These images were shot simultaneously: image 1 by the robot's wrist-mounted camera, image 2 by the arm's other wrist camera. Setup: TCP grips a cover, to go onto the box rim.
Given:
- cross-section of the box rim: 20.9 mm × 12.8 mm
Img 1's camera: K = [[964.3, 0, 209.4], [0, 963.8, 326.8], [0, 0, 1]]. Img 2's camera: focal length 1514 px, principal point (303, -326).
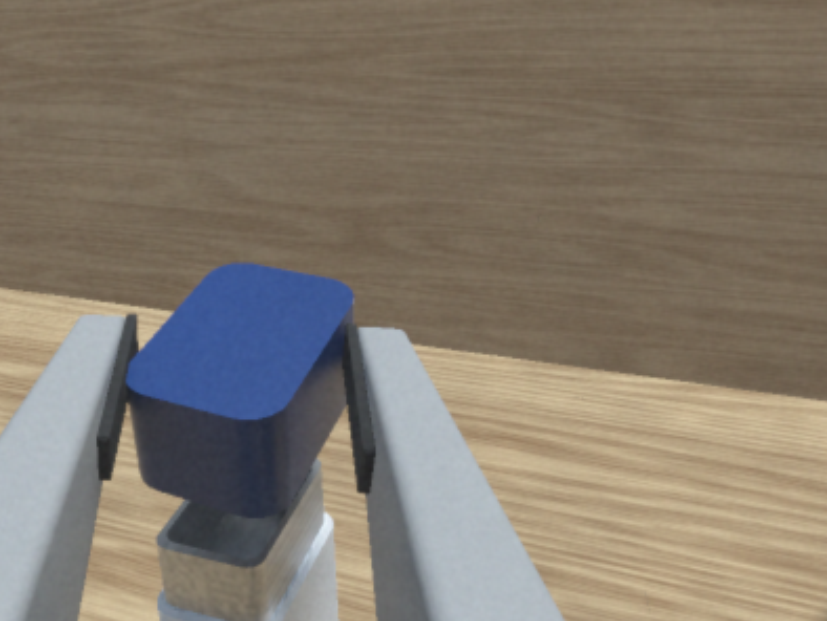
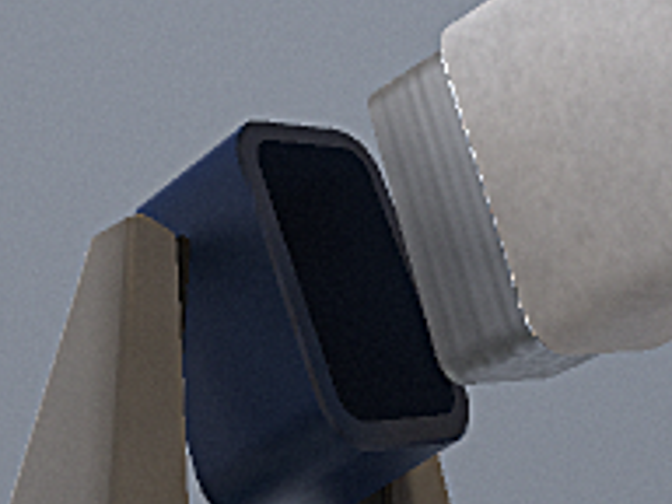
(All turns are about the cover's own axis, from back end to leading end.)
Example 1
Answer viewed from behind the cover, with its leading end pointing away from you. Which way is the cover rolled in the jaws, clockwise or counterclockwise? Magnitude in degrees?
23° clockwise
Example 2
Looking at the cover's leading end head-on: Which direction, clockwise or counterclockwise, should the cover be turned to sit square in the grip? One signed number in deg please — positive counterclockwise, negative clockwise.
-23
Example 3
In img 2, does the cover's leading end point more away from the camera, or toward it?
toward
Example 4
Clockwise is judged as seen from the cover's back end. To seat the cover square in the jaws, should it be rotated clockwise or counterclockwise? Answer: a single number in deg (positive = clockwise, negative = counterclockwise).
-23
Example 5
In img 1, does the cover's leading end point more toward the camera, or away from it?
away
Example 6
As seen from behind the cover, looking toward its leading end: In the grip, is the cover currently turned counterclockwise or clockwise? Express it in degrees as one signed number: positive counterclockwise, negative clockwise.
-23
